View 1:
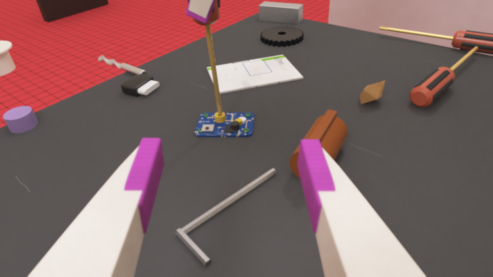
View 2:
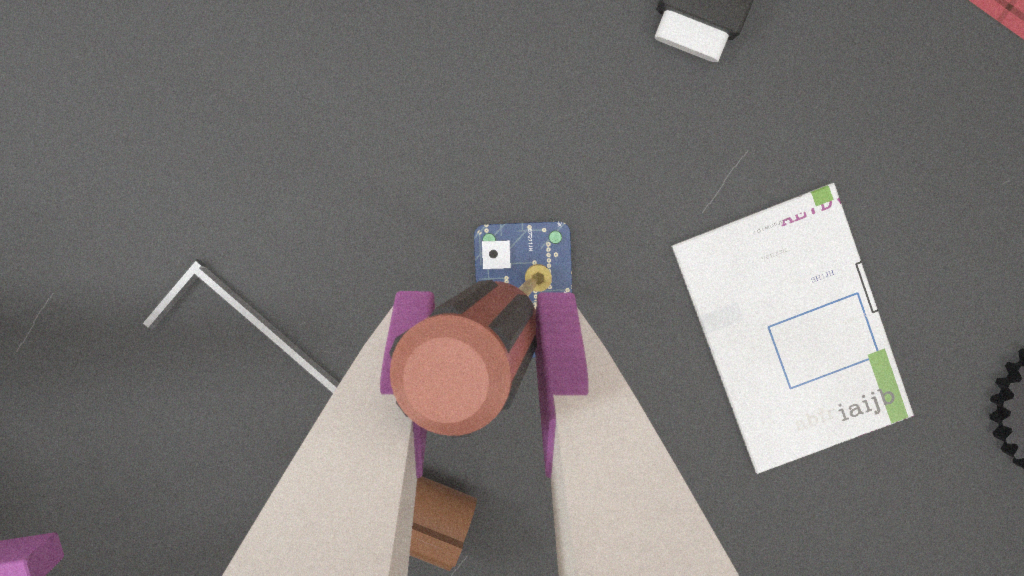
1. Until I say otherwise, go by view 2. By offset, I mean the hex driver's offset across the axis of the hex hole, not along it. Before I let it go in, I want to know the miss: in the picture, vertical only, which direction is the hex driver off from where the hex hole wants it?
Down
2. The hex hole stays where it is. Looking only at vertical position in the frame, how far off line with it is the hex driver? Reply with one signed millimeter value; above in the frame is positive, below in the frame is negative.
-1.2 mm
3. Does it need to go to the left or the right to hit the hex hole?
right
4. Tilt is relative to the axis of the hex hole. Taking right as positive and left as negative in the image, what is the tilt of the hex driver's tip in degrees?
6.3°
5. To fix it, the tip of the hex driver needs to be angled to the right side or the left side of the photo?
It needs to be angled to the left side.
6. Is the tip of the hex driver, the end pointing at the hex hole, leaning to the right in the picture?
Yes
